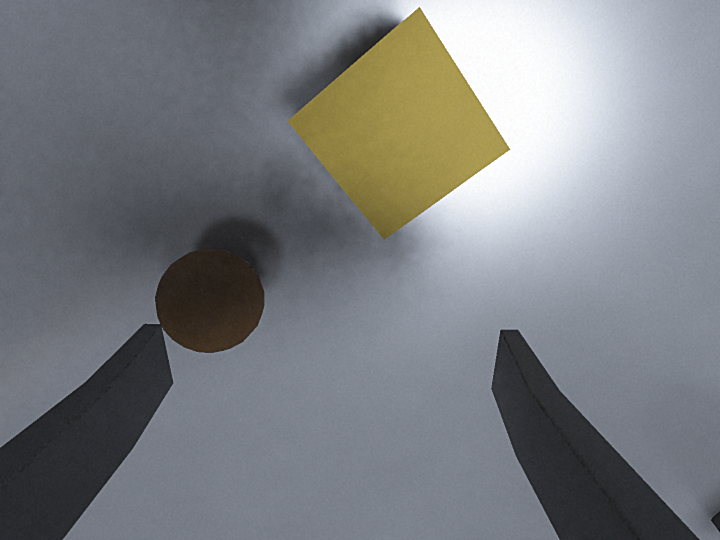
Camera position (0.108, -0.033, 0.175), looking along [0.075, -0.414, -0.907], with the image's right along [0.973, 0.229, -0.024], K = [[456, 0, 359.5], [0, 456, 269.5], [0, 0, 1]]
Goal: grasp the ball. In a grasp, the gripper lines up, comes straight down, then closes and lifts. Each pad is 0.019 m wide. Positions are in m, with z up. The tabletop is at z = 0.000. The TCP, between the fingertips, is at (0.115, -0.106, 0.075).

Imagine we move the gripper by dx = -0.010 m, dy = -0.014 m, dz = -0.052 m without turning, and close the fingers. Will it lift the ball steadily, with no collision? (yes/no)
no

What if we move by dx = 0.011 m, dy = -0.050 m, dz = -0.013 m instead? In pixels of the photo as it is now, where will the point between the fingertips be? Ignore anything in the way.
(335, 462)

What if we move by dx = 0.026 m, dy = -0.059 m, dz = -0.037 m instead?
(372, 433)

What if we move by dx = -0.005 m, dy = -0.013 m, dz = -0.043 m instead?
(319, 312)

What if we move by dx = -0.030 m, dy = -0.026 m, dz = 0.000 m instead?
(206, 408)
